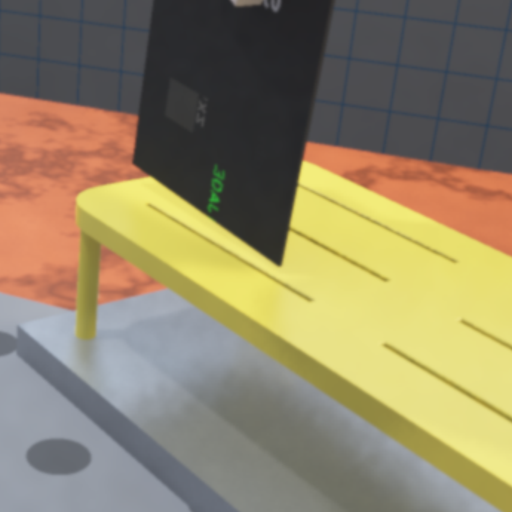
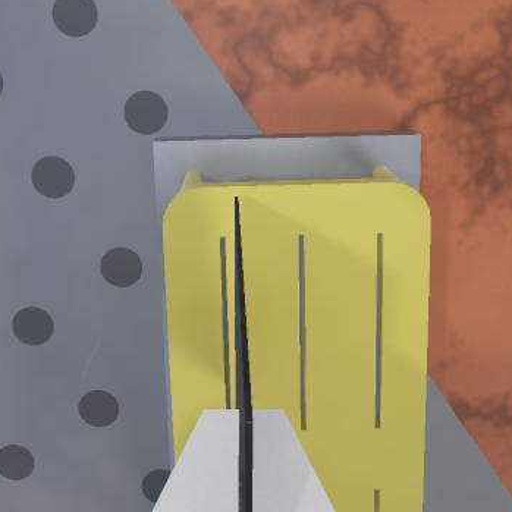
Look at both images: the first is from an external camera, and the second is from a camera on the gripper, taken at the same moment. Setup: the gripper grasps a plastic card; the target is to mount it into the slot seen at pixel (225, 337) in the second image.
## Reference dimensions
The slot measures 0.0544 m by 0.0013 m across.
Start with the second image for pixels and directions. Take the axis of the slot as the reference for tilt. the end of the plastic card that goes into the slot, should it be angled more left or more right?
right
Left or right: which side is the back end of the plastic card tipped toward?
Right
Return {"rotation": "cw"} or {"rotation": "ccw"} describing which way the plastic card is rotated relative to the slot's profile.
{"rotation": "cw"}
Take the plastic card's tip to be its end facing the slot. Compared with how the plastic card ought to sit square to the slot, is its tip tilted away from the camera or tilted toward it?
Toward it
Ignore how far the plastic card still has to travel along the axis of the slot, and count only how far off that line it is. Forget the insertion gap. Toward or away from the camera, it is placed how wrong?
Too much toward the camera
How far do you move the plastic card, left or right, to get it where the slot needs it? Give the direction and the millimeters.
2.4 mm left
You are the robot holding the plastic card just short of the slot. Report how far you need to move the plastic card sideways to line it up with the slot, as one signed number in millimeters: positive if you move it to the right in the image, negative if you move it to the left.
-2.4 mm
